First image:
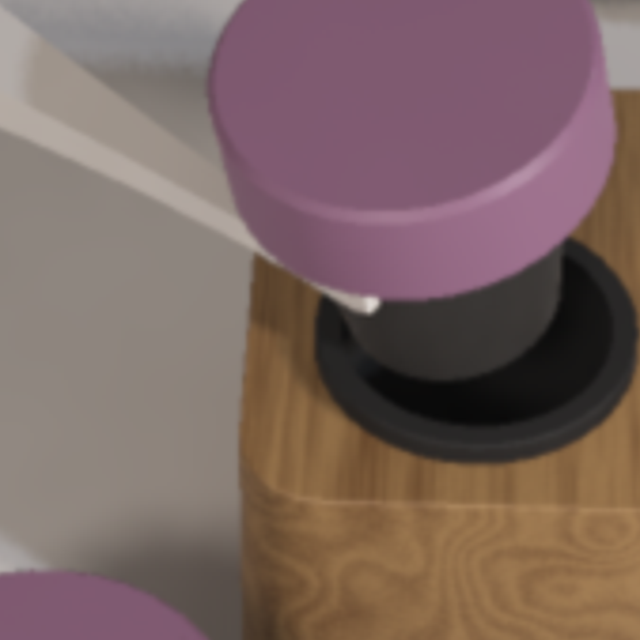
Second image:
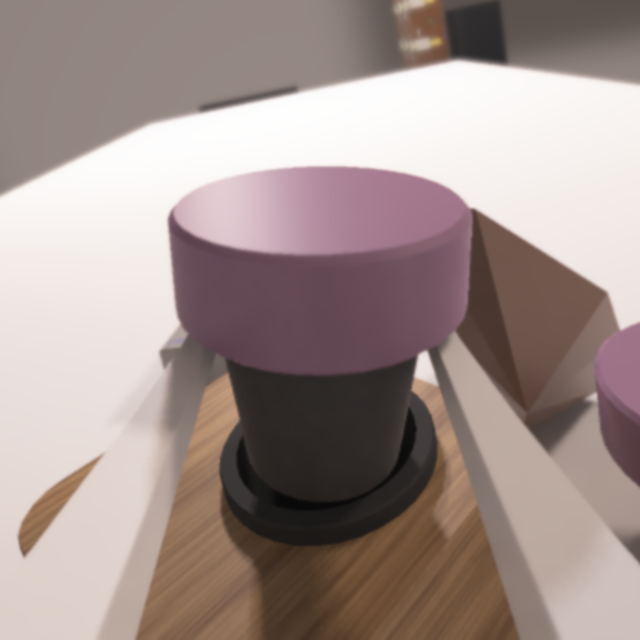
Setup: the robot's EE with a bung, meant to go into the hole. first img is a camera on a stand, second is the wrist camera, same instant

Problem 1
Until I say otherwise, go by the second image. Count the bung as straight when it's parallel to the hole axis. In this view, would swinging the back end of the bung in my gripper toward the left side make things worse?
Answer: No
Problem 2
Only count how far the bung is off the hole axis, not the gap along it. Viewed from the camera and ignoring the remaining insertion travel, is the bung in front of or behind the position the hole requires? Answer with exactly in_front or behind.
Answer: in_front
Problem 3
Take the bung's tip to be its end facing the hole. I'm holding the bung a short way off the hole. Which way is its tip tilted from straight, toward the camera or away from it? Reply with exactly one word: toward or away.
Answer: away
